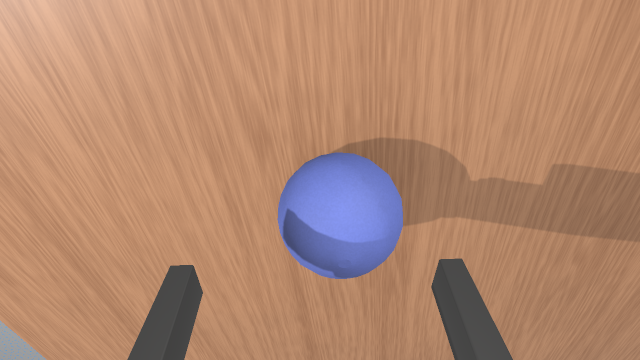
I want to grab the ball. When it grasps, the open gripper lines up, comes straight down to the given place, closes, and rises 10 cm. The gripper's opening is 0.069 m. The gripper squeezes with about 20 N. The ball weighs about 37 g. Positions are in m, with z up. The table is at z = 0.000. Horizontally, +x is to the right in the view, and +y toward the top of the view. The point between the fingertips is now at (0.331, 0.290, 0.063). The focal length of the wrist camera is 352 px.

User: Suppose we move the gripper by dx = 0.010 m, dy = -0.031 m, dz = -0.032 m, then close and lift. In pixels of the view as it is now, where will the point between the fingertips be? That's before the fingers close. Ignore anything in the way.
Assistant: (340, 259)

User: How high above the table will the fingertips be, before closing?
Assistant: 0.031 m

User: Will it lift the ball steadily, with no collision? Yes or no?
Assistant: No

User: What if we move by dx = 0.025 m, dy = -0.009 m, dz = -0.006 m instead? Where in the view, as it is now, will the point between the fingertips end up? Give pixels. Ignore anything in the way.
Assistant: (395, 276)

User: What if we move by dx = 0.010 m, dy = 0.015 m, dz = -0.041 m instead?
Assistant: (344, 154)

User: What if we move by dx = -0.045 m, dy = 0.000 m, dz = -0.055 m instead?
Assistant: (205, 168)
